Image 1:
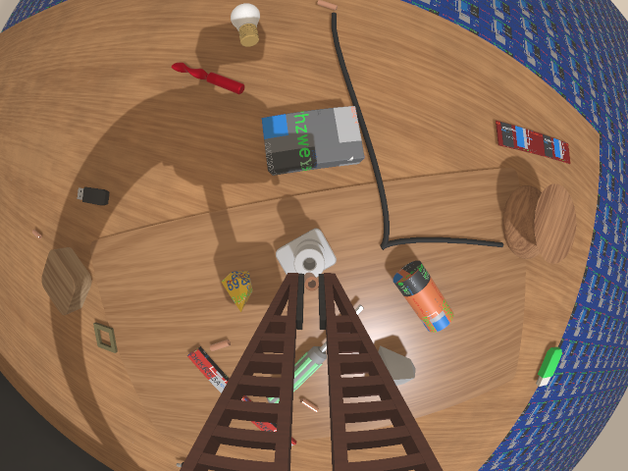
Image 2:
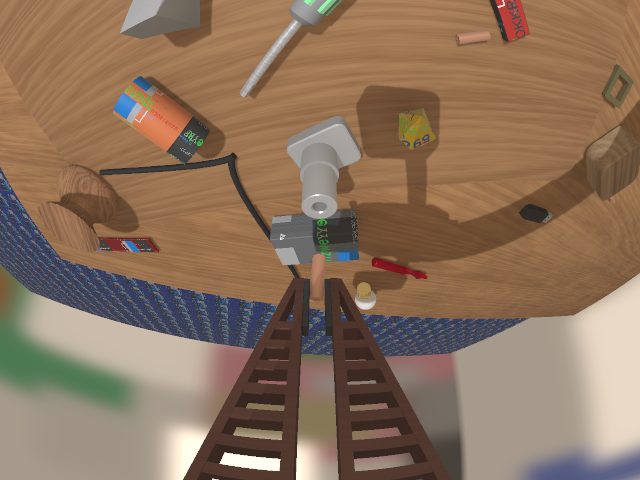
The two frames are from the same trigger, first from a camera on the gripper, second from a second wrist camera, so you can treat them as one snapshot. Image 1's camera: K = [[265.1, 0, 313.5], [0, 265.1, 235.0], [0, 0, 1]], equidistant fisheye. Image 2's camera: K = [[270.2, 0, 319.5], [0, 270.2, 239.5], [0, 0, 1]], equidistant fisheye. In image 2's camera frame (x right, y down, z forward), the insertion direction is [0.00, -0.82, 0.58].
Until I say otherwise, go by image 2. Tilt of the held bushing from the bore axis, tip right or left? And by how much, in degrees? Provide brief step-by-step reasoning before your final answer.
Tip at [319, 257]
10 mm back along its center line: [318, 277]
If it were straight, that would be at [319, 276]
The difference has a component of 1.6 px left
At about 2.31 px/mm, that's 1.6 / 2.31 = 0.7 mm
Its rear end leans asin(0.7 / 10) = 4° that way, so its tip points right
So: Right, 4°
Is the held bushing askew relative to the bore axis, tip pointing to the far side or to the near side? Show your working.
If it were straight, the held bushing would be seen about 58° from end-on
It's seen about 65° from end-on
Its rear end leans 65 - 58 = 7° to the far side, so its tip points to the near side
So: Near side
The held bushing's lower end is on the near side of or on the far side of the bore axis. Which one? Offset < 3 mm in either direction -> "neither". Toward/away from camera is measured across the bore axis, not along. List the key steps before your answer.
Tip at [319, 257], bore at [319, 207]
Gap along the axis ≈ 31.1 mm
Pushed straight in, it lands at [319, 205]
Its miss has a component of 1.9 px to the near side
Scale that way ≈ 1.29 px/mm
Offset = 1.9 / 1.29 = 1.5 mm
So: neither
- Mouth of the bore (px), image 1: [309, 264]
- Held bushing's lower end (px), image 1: [309, 278]
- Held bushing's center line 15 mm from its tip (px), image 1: [311, 282]
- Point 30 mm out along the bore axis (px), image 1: [309, 275]
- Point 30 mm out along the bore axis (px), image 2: [319, 256]
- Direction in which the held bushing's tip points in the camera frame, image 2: [0.07, -0.88, 0.48]
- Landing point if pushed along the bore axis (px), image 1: [309, 266]
